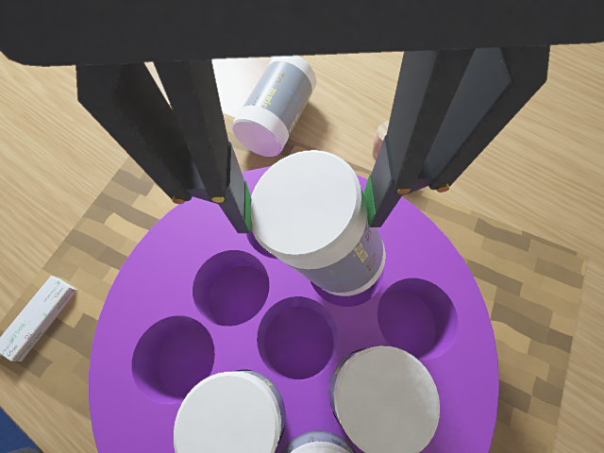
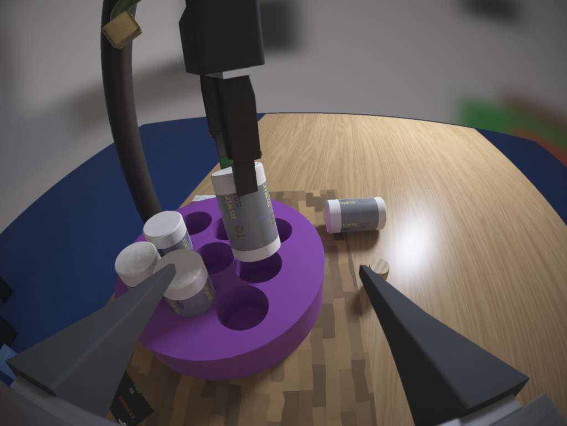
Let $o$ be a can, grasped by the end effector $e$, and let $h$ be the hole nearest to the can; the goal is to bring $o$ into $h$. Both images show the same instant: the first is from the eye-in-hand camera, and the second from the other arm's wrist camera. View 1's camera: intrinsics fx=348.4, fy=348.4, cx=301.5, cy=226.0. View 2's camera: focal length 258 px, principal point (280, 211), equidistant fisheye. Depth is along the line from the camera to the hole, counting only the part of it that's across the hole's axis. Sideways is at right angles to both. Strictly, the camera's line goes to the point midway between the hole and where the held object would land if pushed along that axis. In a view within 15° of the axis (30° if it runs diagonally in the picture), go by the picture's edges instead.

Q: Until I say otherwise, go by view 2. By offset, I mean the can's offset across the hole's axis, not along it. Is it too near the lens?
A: No
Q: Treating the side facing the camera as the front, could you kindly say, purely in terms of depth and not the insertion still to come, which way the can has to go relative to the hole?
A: Toward the front
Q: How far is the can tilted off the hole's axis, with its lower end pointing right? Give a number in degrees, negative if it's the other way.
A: 4
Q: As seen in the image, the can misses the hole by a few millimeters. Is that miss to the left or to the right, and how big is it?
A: To the right, 2.3 mm
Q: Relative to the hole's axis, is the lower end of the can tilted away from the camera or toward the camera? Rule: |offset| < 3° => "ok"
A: Toward
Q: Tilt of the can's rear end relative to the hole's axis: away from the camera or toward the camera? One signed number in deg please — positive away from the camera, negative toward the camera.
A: 18
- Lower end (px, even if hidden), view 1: (345, 256)
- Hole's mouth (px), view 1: (345, 268)
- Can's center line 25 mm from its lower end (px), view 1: (337, 246)
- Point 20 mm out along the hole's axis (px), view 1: (348, 261)
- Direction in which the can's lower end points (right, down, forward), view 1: [0.33, 0.35, 0.88]
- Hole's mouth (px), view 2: (258, 264)
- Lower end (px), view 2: (257, 250)
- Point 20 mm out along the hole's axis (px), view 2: (255, 253)
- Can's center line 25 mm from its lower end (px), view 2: (252, 231)
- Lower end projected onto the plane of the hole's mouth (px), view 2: (259, 262)
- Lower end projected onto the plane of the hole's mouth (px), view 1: (342, 265)
